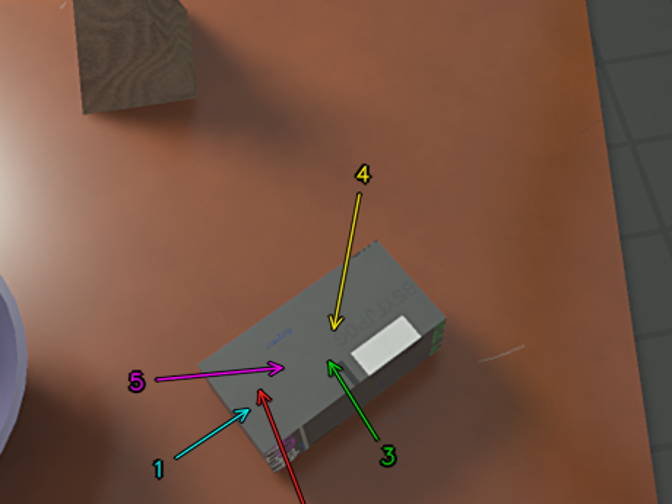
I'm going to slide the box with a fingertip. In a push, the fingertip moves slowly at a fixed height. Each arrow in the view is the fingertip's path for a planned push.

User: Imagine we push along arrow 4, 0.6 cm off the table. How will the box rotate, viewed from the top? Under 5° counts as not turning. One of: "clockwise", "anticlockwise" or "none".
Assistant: clockwise
